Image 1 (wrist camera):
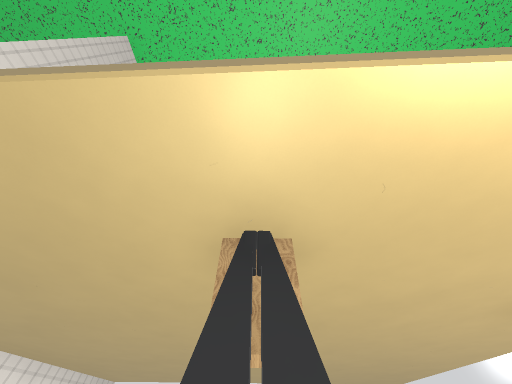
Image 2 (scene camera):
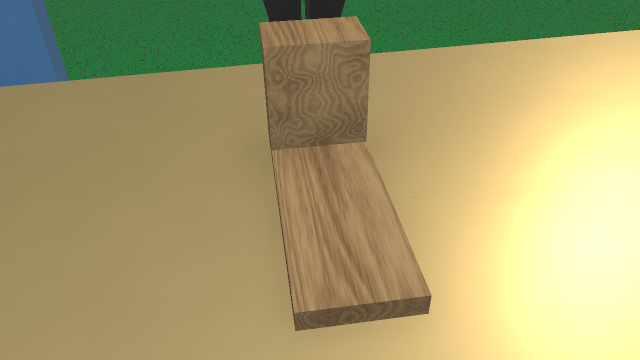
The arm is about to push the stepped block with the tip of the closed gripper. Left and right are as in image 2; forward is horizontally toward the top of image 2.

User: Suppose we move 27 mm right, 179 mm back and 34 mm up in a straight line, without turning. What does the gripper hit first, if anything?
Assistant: The stepped block
